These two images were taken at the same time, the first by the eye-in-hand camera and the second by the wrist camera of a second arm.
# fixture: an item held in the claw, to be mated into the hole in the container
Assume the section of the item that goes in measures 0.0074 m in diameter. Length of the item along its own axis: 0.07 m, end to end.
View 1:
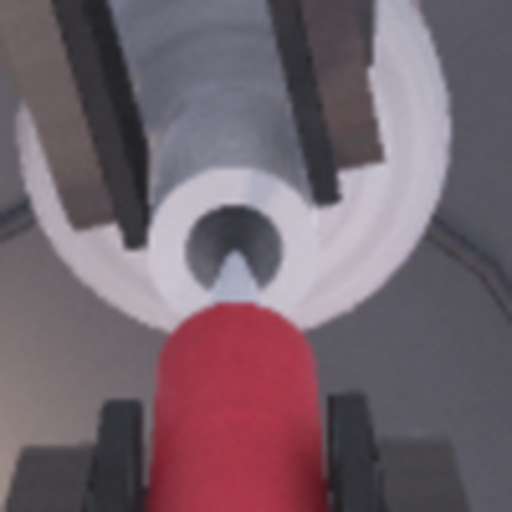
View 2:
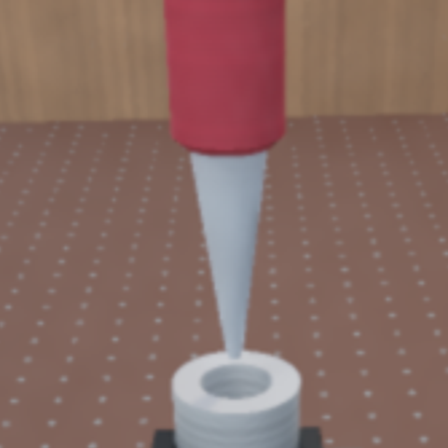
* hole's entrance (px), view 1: (234,252)
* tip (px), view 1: (235,262)
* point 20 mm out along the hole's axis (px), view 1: (234,343)
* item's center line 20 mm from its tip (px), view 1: (236,358)
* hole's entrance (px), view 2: (236,381)
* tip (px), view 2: (234,356)
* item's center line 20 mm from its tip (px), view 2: (229,165)
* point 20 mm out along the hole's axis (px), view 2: (231,197)
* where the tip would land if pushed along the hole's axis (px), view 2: (235,381)
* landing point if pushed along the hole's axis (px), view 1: (234,249)
